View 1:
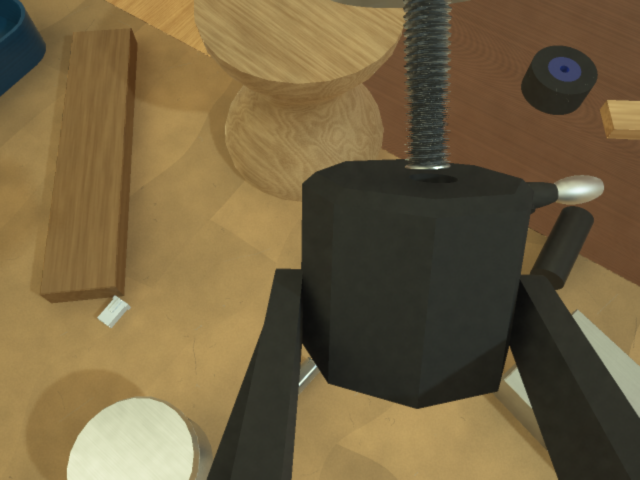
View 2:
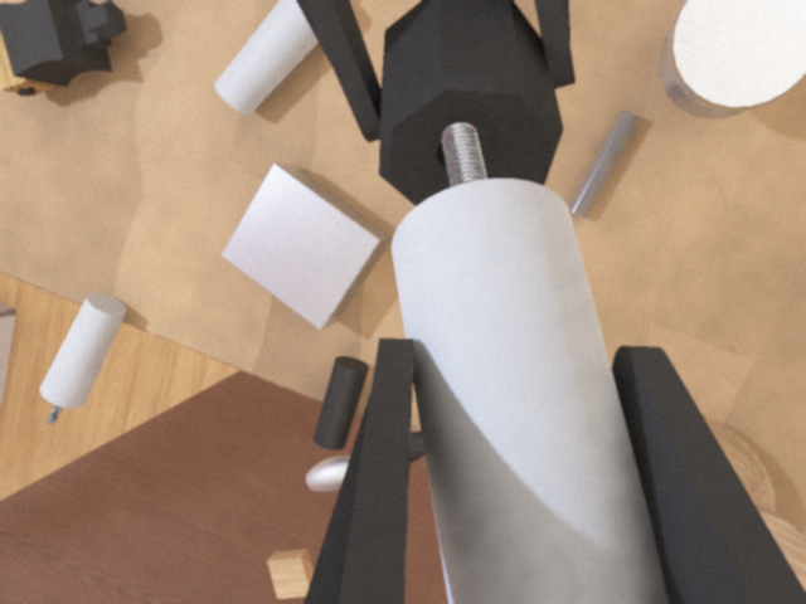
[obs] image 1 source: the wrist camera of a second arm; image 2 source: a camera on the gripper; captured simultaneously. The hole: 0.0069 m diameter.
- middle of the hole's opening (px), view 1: (433, 178)
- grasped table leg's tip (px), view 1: (427, 168)
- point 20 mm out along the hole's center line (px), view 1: (447, 24)
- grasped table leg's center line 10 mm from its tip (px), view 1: (427, 88)
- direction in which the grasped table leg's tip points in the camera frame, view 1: [0.05, 0.97, 0.22]
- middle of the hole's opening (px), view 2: (455, 154)
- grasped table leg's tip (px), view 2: (458, 135)
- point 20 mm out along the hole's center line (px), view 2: (461, 239)
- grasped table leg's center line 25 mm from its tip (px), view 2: (484, 256)
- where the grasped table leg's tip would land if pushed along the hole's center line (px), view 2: (458, 126)
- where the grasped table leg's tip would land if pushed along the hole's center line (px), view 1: (425, 186)
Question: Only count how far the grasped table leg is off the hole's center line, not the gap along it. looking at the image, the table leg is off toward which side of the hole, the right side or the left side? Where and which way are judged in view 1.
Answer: the left side
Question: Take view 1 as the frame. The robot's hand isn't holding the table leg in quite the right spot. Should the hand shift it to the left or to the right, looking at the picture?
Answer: It should shift it to the right.
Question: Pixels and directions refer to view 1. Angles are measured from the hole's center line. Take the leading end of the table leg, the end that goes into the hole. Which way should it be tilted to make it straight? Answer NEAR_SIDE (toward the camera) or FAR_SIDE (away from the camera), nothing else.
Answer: FAR_SIDE
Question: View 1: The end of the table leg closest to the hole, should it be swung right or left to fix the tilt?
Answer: It should be swung left.
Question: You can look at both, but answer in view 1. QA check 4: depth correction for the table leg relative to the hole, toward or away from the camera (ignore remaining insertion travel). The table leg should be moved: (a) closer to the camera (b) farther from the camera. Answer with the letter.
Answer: b
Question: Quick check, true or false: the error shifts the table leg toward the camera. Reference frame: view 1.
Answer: True
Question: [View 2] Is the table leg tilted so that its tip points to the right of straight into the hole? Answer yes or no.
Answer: no
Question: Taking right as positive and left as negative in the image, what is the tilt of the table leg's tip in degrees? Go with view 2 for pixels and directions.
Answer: -5°
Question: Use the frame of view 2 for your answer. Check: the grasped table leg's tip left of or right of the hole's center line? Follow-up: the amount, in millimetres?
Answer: right, 0.8 mm
